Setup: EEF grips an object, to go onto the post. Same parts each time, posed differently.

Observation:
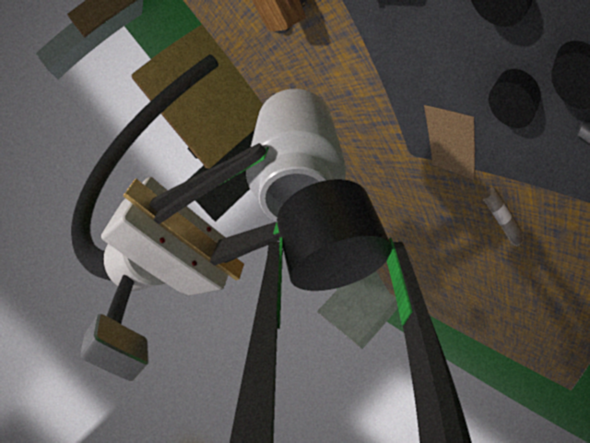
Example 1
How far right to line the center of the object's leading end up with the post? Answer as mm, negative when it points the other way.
-13.5

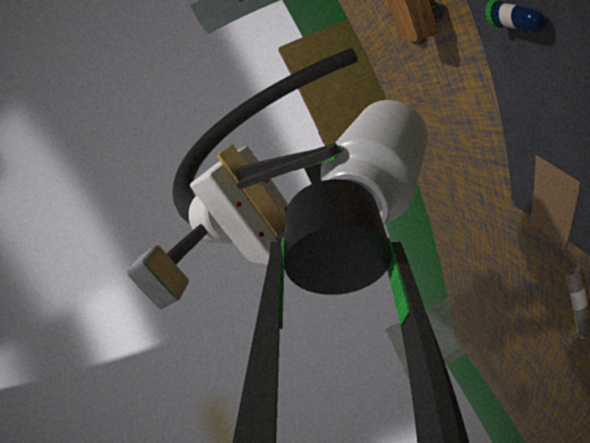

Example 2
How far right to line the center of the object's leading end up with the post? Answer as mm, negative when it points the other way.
6.3
